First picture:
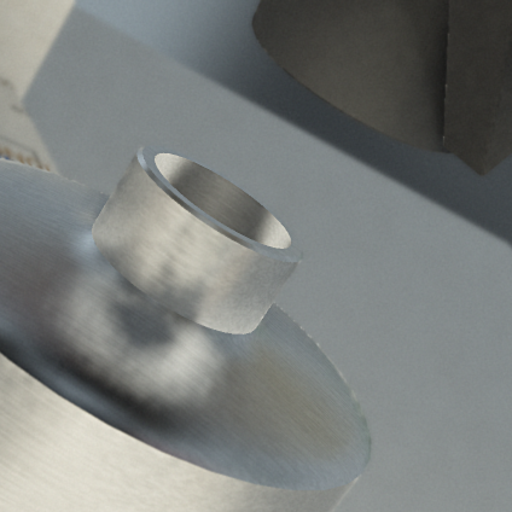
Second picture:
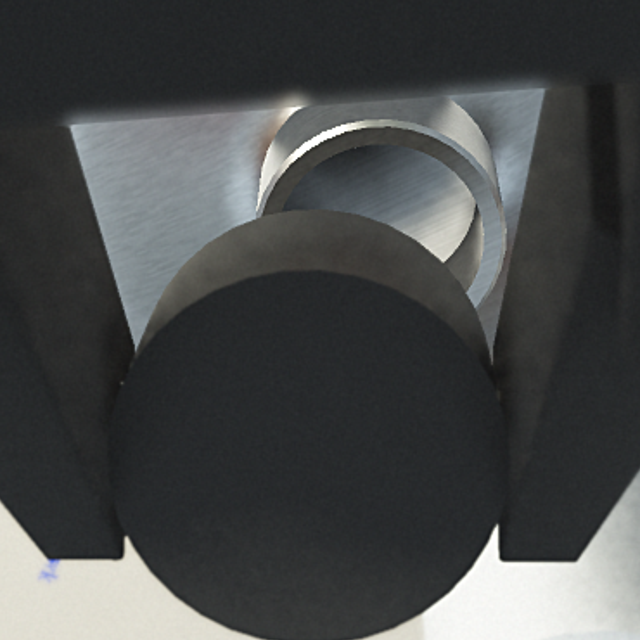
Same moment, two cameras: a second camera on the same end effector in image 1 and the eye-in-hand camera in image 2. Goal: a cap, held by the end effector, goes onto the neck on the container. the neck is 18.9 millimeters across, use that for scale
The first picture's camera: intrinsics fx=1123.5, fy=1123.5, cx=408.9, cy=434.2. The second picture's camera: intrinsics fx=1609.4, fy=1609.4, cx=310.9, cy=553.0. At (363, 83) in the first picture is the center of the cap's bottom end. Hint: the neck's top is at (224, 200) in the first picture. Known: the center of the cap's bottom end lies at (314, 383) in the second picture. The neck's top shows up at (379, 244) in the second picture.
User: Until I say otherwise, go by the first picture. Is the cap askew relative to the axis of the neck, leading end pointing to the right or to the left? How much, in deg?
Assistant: right, 5.3°
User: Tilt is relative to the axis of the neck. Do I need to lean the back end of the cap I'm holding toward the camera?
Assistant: No.
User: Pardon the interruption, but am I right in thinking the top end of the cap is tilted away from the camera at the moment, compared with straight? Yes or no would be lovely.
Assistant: No
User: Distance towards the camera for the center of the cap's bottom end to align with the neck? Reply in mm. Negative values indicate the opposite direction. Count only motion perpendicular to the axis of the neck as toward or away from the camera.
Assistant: -0.4
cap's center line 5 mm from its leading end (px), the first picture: (388, 35)
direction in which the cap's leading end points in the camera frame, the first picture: [-0.49, 0.73, 0.49]
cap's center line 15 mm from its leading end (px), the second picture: (307, 465)
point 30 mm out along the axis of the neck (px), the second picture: (385, 457)
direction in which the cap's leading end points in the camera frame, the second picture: [0.03, -0.42, 0.91]
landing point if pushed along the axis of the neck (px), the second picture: (319, 271)
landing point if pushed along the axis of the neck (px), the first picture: (267, 230)
